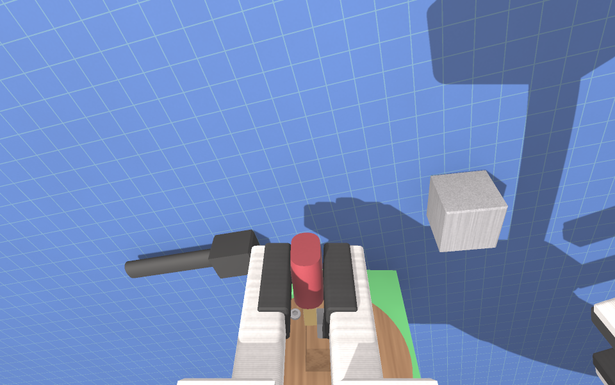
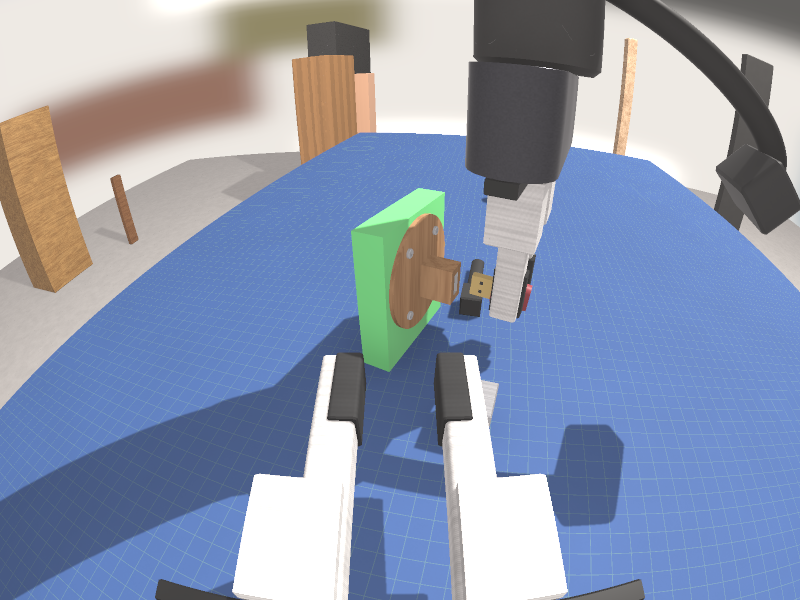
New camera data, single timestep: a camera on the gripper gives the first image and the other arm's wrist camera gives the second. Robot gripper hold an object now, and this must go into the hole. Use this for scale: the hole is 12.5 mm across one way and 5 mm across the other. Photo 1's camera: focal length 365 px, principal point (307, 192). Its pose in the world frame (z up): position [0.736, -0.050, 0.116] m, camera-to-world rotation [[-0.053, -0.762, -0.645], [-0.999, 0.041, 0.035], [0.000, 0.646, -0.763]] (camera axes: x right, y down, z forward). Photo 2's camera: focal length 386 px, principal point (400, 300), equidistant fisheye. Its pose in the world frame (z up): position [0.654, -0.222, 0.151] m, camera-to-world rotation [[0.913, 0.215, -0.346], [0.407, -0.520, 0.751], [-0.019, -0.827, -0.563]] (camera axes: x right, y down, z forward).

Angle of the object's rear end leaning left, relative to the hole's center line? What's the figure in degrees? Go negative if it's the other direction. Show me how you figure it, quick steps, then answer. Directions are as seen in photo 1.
Tip at (310, 311)
30 mm back along its center line: (305, 254)
If it were straight, that would be at (313, 259)
The difference has a component of 8.0 px left
At about 3.14 px/mm, that's 8.0 / 3.14 = 2.5 mm
Its rear end leans asin(2.5 / 30) = 5° that way, so its tip points right
=> 5
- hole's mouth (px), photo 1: (323, 322)
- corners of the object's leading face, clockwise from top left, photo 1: (304, 298), (316, 297), (317, 325), (304, 326)
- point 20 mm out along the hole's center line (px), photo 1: (326, 292)
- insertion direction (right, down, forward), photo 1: [-0.02, 0.76, 0.65]
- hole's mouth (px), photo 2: (455, 283)
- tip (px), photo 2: (471, 282)
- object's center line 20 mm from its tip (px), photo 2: (506, 292)
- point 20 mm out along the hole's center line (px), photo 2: (490, 292)
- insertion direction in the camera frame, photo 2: [-0.88, -0.25, 0.40]
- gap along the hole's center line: 7.4 mm
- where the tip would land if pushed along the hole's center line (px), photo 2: (459, 279)
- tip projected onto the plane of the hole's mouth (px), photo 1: (310, 322)
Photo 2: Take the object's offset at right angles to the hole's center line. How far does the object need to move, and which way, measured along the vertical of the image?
2.6 mm toward the bottom
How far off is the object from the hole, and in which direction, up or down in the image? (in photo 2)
2.6 mm up
